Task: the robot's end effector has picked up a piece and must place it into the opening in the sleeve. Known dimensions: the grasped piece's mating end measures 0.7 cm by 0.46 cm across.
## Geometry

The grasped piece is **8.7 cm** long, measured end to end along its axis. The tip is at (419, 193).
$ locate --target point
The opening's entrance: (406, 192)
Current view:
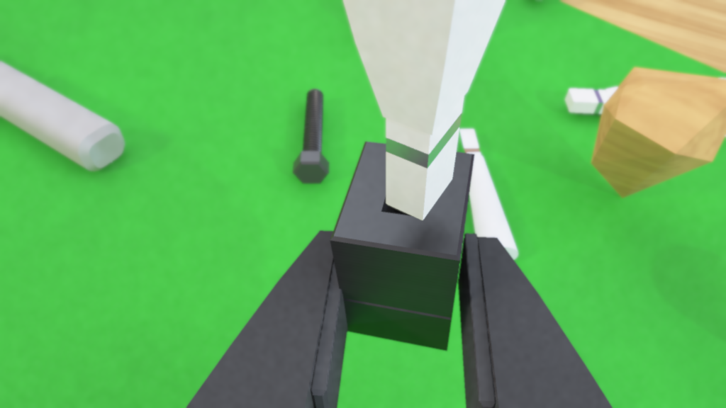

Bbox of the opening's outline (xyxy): [381, 169, 431, 217]
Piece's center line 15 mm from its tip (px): (427, 81)
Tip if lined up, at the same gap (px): (406, 166)
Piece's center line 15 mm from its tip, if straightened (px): (422, 80)
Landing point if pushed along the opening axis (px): (418, 218)

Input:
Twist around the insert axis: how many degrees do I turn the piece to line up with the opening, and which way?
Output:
19°, counterclockwise

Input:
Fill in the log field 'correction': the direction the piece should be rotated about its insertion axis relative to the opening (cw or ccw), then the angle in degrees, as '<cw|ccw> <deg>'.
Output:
ccw 19

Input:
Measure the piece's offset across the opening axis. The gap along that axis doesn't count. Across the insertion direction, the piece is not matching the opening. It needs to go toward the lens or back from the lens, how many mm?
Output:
Back from the lens, 4 mm.

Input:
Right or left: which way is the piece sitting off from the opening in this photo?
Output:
right

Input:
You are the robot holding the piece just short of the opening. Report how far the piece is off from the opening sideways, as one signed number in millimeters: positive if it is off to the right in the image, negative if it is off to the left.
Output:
+1 mm
